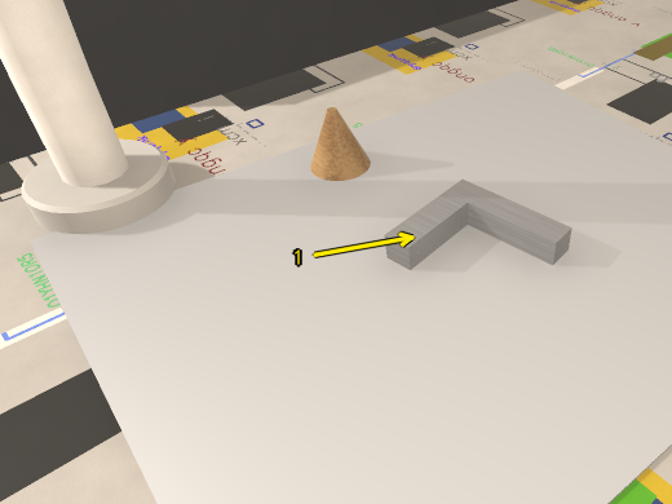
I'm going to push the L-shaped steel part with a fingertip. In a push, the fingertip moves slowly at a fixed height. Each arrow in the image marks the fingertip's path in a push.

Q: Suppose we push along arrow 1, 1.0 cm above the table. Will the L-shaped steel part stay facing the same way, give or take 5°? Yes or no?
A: No
